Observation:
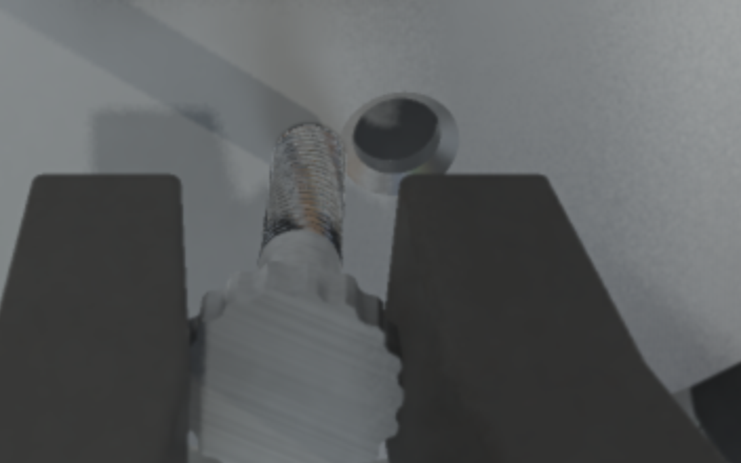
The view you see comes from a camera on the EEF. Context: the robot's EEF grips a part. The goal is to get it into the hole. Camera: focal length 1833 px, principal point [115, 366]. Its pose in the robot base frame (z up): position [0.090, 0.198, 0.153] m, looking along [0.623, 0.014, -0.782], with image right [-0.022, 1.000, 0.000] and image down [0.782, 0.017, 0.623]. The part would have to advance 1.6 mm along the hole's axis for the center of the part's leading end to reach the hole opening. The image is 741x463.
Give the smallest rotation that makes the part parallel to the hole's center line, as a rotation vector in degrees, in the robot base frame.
[-7, 9, 0]

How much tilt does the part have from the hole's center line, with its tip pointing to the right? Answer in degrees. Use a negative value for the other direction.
5

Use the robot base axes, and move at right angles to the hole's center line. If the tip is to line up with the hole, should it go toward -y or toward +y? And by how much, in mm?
+y, 7.3 mm

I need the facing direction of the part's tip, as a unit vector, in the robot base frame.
[0.15, 0.13, -0.98]

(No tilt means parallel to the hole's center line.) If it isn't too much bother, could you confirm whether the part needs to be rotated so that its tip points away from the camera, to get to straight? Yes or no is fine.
No

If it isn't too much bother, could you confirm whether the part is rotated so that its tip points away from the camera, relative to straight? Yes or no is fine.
Yes
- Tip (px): [309, 158]
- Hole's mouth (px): [398, 144]
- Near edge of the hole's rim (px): [392, 107]
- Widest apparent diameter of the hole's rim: 90 px
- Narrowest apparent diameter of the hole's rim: 75 px
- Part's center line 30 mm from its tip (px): [293, 337]
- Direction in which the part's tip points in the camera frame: [0.13, -0.49, 0.86]
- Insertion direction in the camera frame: [0.00, -0.62, 0.78]
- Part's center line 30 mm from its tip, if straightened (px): [346, 397]
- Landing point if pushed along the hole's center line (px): [307, 147]
